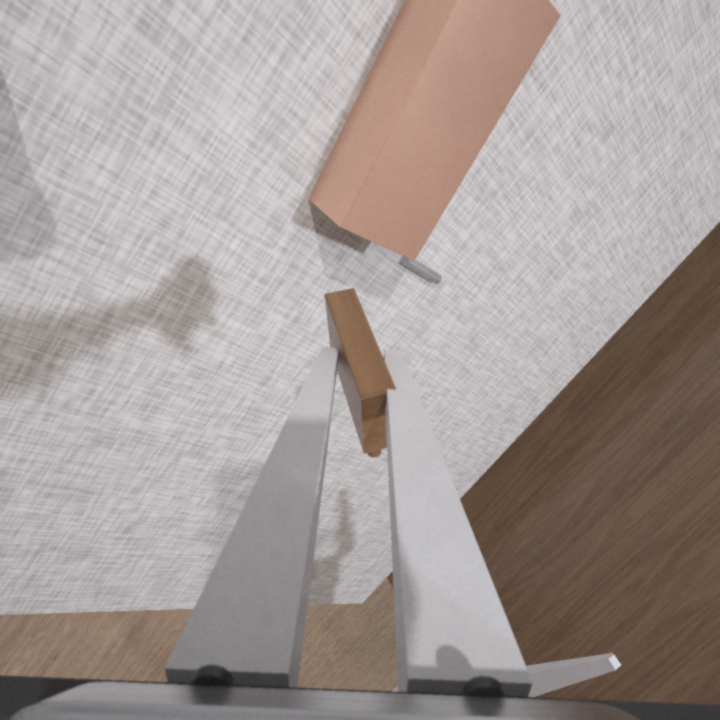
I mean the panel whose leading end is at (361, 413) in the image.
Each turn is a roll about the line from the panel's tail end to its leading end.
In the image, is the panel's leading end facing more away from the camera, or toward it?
away
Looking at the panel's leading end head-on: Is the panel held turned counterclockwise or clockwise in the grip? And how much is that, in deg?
17 degrees clockwise
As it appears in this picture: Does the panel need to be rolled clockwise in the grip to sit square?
yes
